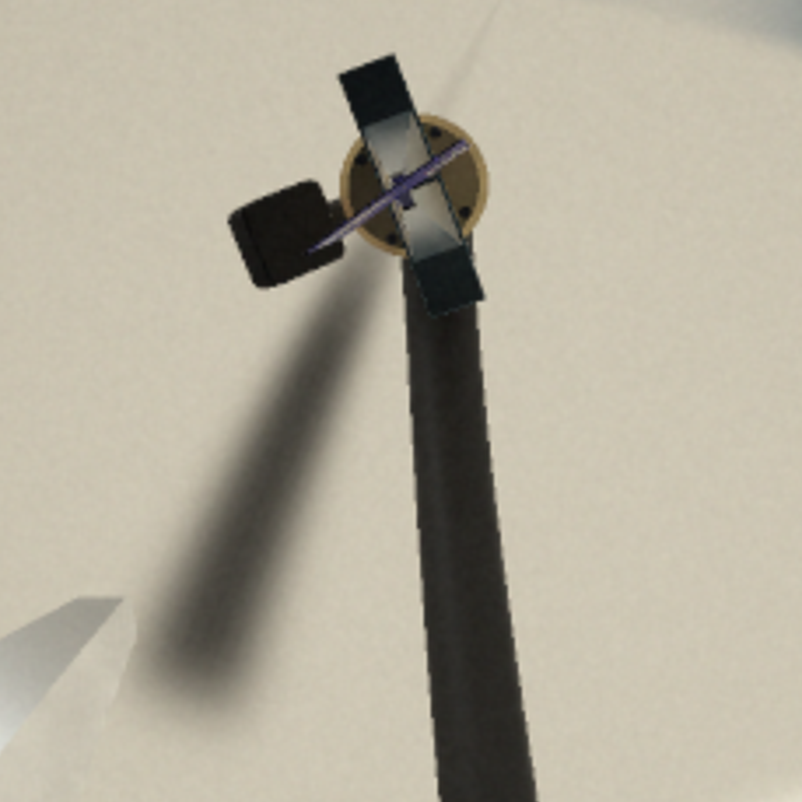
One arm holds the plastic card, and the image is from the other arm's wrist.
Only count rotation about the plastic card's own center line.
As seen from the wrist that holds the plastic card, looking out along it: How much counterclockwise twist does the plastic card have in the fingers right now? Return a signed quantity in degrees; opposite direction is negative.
-16

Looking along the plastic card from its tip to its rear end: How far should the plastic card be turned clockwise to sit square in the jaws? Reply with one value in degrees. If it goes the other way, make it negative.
+16

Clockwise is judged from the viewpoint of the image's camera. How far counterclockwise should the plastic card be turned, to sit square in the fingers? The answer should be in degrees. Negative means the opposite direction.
-16
